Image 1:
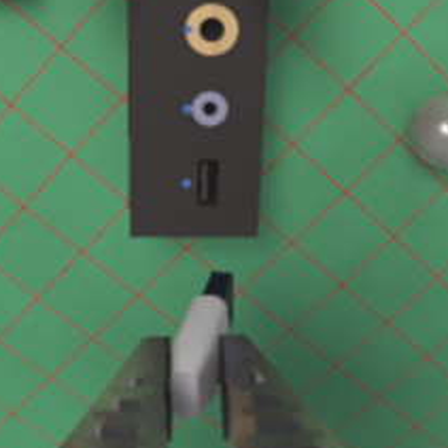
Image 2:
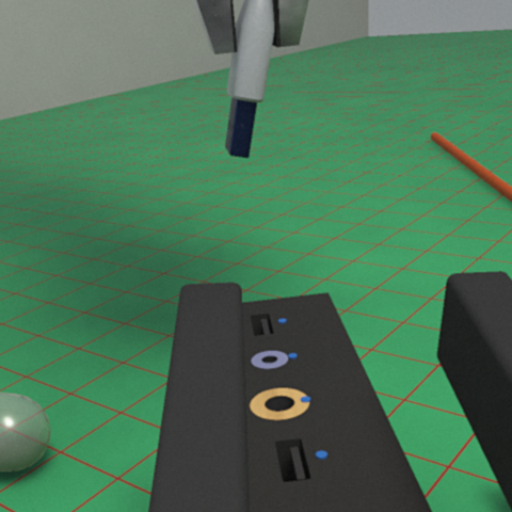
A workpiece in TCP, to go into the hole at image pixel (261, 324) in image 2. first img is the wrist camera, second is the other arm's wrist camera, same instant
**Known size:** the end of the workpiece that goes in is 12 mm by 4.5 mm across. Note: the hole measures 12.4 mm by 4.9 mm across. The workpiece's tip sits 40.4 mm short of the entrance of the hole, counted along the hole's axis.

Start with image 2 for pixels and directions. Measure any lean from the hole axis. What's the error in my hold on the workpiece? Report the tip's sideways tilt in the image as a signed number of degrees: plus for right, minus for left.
-14°

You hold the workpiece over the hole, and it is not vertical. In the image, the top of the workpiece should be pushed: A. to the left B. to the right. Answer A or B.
A

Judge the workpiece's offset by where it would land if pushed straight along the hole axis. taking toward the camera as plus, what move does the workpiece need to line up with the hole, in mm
+8.1 mm

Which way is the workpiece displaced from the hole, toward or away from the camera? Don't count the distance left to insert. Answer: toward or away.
away

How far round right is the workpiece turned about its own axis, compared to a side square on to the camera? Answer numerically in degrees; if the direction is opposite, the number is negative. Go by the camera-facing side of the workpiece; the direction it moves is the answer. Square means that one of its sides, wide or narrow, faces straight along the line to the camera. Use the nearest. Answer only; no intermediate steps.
7

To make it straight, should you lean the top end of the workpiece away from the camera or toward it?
toward

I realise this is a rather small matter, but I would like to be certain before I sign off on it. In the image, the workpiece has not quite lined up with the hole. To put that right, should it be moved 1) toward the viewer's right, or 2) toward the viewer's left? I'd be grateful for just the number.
1

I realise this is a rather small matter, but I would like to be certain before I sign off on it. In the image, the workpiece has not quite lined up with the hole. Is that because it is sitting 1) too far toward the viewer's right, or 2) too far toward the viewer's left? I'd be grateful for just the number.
2
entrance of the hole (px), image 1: (207, 183)
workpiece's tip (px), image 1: (222, 295)
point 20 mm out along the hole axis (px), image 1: (211, 217)
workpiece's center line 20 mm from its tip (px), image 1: (200, 353)
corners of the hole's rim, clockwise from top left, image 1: (198, 159), (218, 159), (217, 205), (197, 205)
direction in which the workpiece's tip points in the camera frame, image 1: [0.23, -0.36, 0.90]
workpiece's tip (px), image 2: (236, 153)
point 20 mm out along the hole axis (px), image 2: (254, 247)
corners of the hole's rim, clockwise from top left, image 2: (249, 315), (268, 313), (274, 333), (254, 336)
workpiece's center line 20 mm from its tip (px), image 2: (249, 59)
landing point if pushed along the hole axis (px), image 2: (251, 312)
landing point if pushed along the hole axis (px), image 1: (214, 212)

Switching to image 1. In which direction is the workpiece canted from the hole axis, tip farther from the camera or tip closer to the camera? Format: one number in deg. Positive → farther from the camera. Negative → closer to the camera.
-1

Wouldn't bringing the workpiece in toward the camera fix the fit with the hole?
Yes
